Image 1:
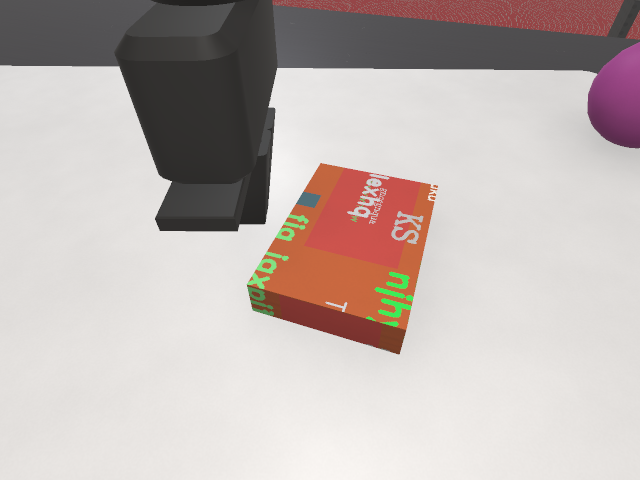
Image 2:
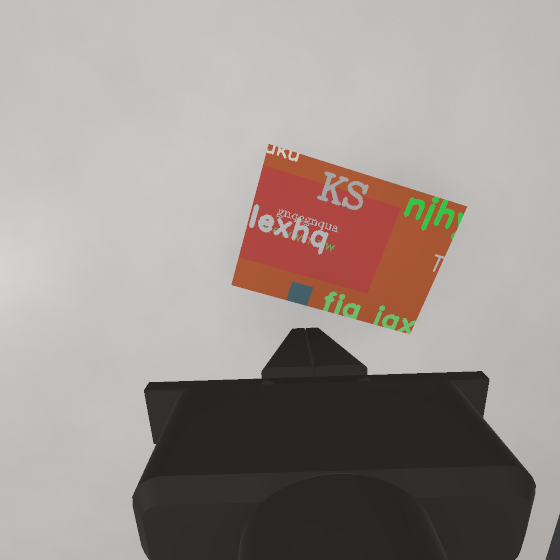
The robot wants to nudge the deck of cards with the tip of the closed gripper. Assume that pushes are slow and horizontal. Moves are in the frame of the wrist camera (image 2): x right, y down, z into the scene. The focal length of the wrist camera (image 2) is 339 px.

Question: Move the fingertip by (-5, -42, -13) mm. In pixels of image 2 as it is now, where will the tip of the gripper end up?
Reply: (298, 260)

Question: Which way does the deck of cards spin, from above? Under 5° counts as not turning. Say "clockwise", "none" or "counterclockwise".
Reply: clockwise

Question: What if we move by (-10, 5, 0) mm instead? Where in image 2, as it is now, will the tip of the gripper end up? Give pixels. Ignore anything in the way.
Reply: (286, 352)

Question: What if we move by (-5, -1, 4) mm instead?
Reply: (294, 339)

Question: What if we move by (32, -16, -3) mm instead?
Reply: (368, 312)

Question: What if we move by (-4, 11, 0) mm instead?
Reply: (297, 365)

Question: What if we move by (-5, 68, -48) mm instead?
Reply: (300, 552)
